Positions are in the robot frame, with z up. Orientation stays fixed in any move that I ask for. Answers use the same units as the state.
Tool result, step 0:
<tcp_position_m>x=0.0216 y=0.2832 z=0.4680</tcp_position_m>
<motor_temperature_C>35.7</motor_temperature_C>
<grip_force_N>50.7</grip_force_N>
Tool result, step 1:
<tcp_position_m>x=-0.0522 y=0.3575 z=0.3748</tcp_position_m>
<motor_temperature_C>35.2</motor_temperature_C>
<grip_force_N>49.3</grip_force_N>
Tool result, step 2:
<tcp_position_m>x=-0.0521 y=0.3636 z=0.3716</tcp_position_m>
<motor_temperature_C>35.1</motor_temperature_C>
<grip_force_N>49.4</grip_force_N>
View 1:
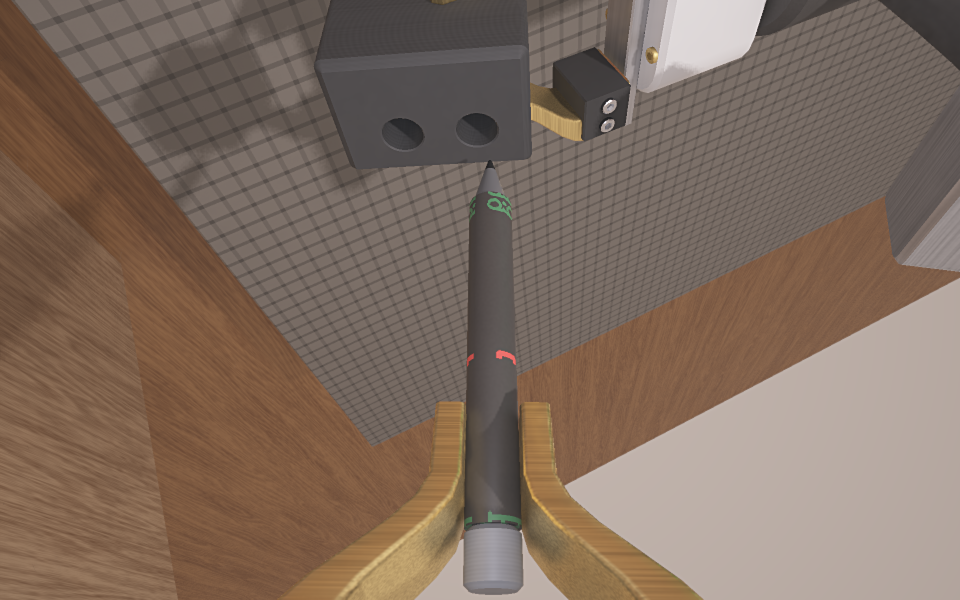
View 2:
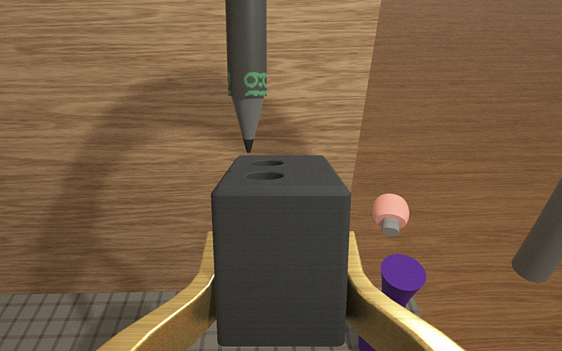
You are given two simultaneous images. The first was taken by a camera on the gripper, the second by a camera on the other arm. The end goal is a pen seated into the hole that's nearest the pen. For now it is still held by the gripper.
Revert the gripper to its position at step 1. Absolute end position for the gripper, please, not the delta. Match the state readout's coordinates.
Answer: x=-0.0522 y=0.3575 z=0.3748

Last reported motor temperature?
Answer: 35.1 C
